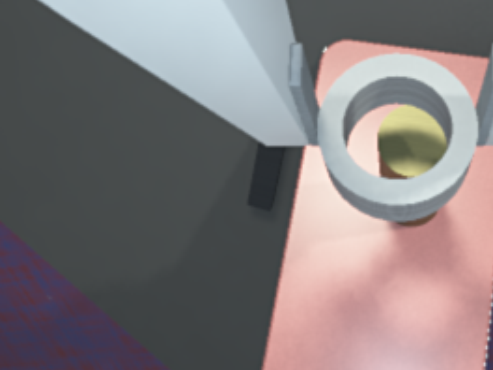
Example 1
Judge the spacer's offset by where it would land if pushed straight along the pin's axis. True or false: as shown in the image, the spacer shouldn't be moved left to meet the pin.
True

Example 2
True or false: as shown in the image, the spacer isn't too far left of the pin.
False

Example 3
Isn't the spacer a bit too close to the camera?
Yes

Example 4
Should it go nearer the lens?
No
